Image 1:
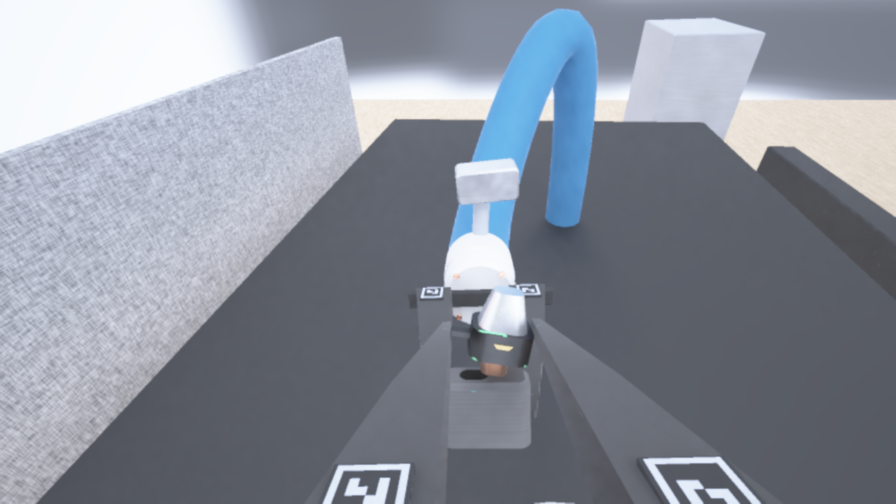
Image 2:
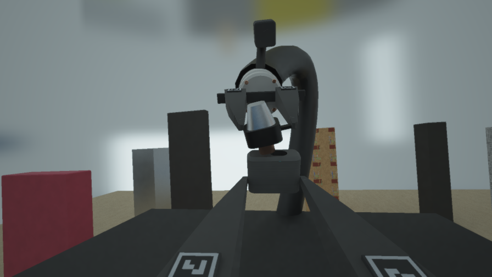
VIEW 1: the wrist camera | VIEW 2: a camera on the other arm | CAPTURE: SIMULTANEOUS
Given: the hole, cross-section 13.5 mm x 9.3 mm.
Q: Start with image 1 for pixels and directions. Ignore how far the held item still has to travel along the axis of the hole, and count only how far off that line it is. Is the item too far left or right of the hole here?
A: right
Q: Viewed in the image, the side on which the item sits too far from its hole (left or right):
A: Right
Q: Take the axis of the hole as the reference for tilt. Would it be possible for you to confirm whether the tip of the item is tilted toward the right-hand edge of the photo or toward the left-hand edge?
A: It is tilted toward the left-hand edge.
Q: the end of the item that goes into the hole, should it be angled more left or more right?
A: right
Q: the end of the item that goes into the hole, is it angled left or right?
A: left
